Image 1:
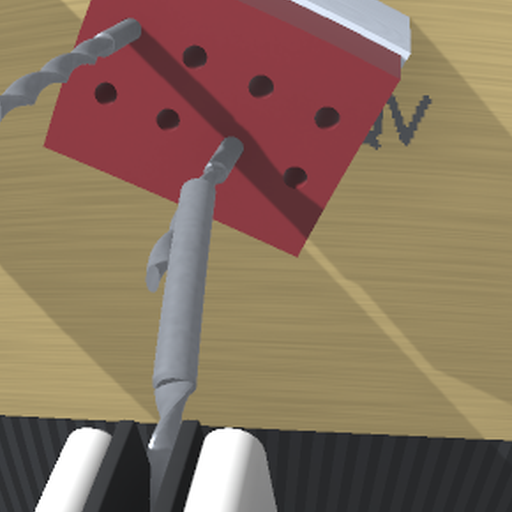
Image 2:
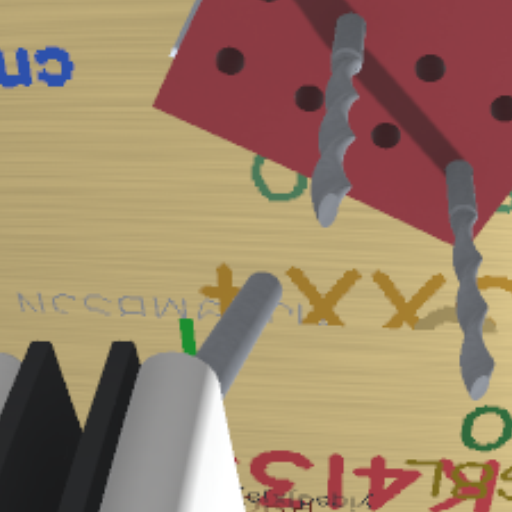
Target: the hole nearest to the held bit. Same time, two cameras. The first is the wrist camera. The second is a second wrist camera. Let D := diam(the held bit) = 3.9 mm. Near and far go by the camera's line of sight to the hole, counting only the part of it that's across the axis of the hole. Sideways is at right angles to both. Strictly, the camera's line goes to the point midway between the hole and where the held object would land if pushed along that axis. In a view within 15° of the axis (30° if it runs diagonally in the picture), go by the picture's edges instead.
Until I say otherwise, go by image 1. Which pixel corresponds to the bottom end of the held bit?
(198, 190)
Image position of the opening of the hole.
(261, 87)
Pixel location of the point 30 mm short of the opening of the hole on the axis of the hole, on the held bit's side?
(218, 147)
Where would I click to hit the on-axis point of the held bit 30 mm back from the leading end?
(171, 419)
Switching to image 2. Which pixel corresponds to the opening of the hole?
(309, 98)
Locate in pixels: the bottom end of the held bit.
(264, 288)
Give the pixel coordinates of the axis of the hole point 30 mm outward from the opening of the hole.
(286, 217)
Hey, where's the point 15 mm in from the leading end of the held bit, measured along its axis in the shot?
(222, 354)
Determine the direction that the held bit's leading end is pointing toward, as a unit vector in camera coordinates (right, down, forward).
[0.11, -0.44, 0.89]
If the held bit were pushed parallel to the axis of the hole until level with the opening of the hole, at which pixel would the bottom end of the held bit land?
(302, 96)
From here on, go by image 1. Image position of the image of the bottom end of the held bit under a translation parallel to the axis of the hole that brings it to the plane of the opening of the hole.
(266, 88)
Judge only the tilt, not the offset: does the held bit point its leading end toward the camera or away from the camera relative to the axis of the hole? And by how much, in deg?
Toward, 9 deg
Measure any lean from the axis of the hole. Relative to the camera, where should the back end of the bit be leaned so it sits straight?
Toward the camera
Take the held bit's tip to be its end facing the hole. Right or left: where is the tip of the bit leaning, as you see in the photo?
left
